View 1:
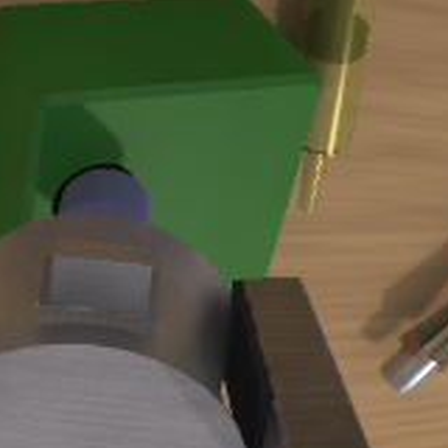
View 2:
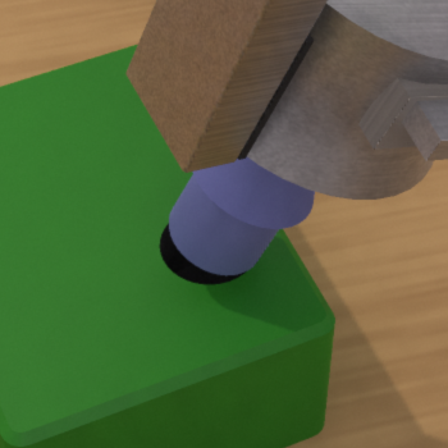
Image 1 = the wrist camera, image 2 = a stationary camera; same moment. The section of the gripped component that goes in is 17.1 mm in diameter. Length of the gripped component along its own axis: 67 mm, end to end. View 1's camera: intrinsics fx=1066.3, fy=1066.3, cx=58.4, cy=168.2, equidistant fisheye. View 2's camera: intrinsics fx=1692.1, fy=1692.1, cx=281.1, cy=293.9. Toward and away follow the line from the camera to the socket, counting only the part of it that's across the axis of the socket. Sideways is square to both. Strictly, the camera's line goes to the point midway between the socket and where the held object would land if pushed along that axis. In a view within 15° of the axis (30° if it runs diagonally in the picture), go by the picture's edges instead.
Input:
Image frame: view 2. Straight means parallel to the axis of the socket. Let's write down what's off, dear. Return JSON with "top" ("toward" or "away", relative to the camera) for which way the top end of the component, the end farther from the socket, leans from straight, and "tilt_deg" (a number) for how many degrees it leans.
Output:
{"top": "away", "tilt_deg": 4.9}

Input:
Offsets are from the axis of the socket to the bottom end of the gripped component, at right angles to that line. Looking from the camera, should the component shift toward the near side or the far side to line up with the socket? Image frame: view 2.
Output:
Far side

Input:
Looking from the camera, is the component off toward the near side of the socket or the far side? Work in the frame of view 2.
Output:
Near side

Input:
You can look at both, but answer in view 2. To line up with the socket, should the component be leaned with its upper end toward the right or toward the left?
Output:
Its upper end should be leaned toward the left.

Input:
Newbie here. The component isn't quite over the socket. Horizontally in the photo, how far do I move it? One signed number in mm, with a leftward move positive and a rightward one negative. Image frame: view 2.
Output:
+0.6 mm

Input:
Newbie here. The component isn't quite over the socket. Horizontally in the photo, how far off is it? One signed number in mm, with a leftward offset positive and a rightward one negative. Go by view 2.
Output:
-0.6 mm
